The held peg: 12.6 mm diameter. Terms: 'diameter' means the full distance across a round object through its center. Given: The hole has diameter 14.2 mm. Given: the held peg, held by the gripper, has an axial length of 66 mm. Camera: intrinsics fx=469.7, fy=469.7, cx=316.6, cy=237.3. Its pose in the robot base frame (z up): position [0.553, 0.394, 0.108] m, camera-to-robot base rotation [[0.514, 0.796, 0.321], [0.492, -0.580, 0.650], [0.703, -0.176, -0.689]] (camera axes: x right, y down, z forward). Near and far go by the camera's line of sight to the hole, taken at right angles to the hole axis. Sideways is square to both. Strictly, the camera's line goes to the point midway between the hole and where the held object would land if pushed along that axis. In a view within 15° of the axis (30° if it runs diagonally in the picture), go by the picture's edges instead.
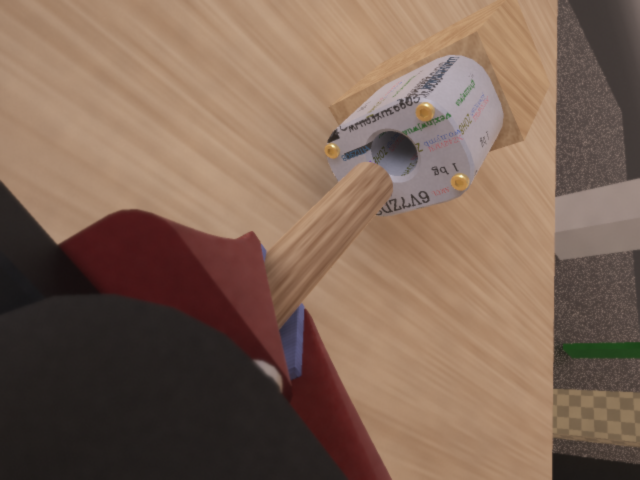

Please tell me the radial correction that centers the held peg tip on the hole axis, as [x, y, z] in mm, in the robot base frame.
[-1.1, 0.0, 1.5]
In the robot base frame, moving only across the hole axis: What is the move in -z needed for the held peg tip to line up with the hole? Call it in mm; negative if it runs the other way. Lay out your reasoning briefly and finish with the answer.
Move right ≈ -0.3 mm, along [0.90, 0.00, 0.44]
Move away from the camera ≈ -1.8 mm, along [0.44, 0.00, -0.90]
z: -0.3 × 0.44 + -1.8 × -0.9 = 1.5 mm
Answer: -1.5
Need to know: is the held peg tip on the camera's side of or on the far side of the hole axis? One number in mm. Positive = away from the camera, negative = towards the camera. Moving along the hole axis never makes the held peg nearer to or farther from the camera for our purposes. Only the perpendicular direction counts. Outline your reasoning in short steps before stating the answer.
Tip at (371, 183), hole at (392, 156)
Gap along the axis ≈ 12.4 mm
Pushed straight in, it lands at (389, 161)
Its miss has a component of 5.2 px away from the camera
Scale that way ≈ 2.91 px/mm
Offset = 5.2 / 2.91 = 1.8 mm
Answer: 1.8
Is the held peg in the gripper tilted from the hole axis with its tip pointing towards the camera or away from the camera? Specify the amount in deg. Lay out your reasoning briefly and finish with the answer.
If it were straight, the held peg would be seen about 40° from end-on
It's seen about 39° from end-on
Its back end leans 40 - 39 = 1° towards the camera, so its tip points away from the camera
Answer: 1° away
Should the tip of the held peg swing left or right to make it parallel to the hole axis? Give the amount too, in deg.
2° left
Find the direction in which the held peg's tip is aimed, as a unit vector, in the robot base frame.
[0.04, 1.00, 0.00]
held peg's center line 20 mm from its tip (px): (335, 222)
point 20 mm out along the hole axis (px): (361, 193)
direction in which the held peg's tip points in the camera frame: [0.51, -0.54, 0.66]
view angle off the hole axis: 36°
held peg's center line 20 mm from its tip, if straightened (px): (336, 225)
